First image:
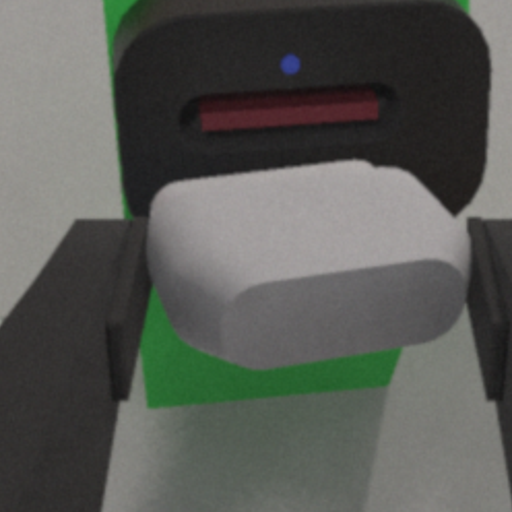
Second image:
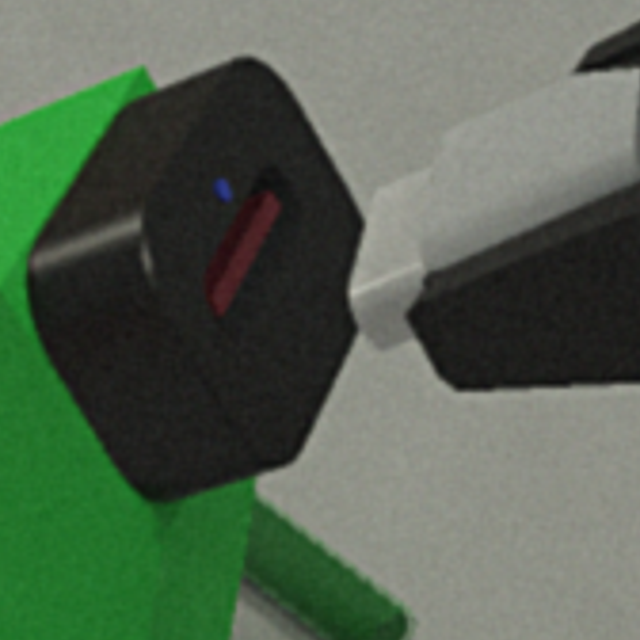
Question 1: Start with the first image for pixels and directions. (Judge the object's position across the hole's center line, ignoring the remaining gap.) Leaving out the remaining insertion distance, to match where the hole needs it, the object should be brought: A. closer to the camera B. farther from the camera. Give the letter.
A

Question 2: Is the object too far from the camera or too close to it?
Too far from the camera, by 3.0 mm.

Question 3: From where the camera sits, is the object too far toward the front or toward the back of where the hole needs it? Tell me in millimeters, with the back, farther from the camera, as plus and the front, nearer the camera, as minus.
+3.0 mm

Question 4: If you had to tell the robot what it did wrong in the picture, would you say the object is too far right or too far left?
I'd say it's too far left.

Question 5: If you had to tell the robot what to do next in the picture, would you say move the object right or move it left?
I'd say move it right.

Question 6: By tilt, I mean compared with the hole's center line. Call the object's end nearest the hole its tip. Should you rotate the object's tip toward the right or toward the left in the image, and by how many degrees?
Toward the right, 9°
